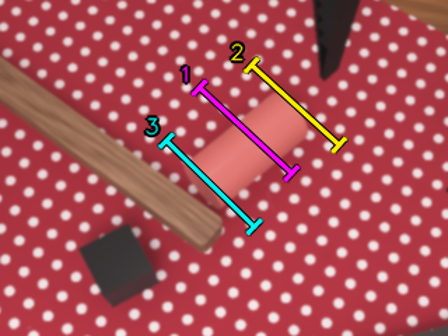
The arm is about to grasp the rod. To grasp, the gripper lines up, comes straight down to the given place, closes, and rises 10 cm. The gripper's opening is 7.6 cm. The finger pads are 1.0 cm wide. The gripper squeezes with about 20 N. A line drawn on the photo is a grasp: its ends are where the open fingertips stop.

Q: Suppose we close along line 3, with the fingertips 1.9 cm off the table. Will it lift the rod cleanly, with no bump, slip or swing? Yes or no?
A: Yes
